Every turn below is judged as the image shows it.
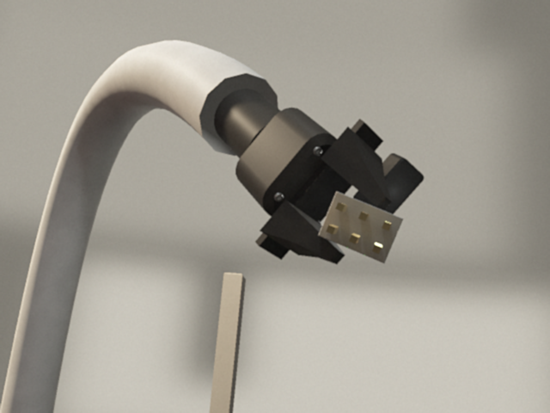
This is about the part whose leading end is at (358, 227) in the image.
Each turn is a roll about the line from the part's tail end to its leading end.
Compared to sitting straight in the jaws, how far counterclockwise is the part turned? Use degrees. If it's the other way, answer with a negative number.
18.3
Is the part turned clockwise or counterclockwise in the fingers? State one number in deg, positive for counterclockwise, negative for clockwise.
18.3
